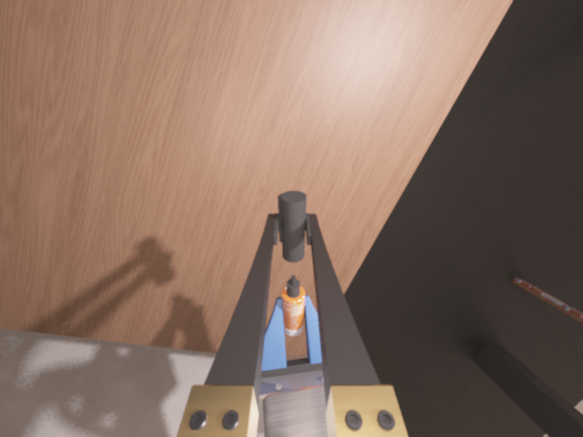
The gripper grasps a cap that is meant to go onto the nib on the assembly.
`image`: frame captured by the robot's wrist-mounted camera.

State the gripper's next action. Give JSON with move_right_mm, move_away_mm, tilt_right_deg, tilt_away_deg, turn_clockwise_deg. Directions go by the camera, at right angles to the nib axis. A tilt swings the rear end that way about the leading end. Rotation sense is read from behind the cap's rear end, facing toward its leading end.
{"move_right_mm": 0.0, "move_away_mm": 0.0, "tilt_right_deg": 0, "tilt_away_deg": 0, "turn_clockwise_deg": 0}
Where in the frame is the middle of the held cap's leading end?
(293, 255)
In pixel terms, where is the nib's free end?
(293, 276)
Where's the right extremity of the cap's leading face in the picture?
(304, 255)
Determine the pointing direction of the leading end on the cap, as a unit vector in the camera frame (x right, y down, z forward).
[0.00, 0.84, 0.55]
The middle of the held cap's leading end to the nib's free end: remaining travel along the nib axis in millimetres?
20.7 mm
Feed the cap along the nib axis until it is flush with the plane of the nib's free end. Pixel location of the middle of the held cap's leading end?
(293, 276)
